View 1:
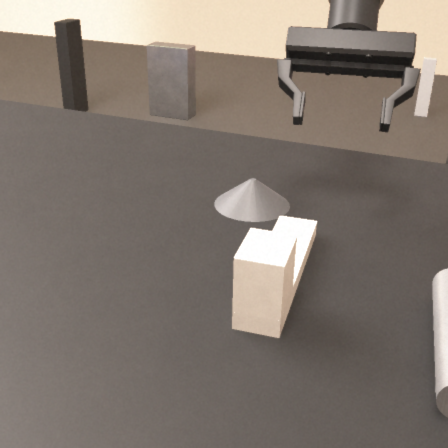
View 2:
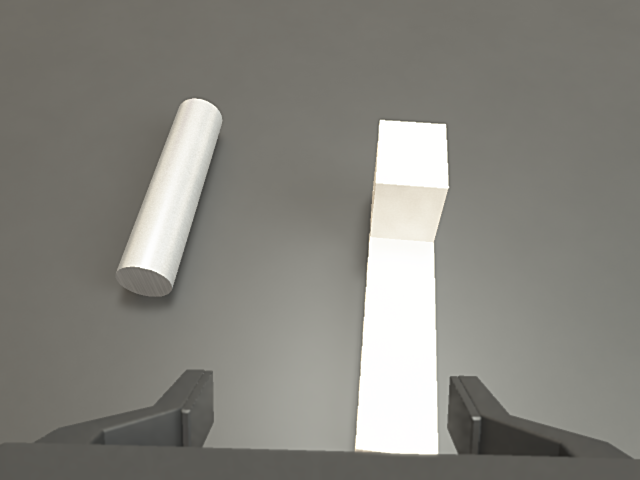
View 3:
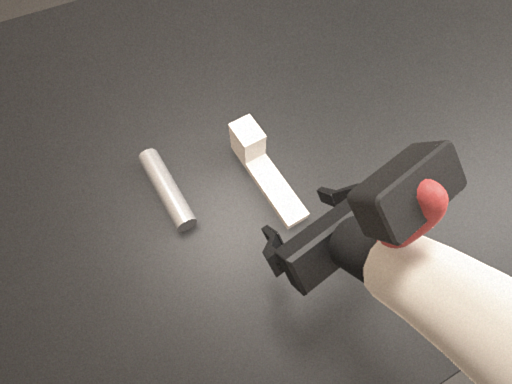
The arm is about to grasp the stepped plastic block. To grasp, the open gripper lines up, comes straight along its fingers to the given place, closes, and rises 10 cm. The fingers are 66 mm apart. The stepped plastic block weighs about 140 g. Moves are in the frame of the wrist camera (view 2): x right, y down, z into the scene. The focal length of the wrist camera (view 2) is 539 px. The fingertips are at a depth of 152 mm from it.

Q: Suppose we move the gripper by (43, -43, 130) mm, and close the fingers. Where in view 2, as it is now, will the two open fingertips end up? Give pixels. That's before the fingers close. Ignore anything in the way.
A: (344, 242) and (471, 244)

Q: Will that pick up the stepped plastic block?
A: No.

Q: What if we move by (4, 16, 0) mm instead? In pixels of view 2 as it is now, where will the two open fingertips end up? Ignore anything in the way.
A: (227, 452) and (461, 458)
